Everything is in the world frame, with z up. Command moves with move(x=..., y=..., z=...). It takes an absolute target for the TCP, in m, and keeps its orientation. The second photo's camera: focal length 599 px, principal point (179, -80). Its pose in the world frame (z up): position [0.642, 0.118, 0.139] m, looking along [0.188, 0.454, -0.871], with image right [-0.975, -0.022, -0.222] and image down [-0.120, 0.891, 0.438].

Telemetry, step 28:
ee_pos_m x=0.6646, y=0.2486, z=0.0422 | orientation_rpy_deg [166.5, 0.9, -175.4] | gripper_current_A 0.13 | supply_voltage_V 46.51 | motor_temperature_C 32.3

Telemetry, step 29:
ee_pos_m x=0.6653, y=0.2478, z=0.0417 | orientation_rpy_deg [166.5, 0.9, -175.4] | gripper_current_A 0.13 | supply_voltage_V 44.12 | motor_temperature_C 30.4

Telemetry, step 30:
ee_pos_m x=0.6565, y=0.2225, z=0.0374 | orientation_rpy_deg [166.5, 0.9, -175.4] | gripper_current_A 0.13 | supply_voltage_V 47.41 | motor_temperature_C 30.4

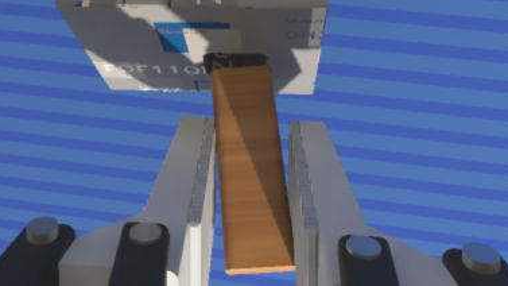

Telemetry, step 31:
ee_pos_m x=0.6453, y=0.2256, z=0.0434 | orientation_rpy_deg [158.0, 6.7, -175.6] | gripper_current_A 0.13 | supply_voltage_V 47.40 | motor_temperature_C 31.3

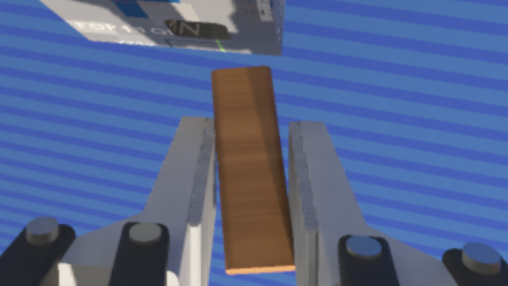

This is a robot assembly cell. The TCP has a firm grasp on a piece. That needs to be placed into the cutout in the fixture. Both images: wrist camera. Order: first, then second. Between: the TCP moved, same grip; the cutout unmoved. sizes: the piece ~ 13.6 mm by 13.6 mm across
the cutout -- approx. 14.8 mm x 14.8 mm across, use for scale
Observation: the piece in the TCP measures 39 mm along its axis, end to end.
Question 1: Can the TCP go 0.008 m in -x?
move(x=0.6373, y=0.2256, z=0.0434)
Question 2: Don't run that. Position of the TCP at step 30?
x=0.6565, y=0.2225, z=0.0374
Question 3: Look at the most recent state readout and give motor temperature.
31.3 C
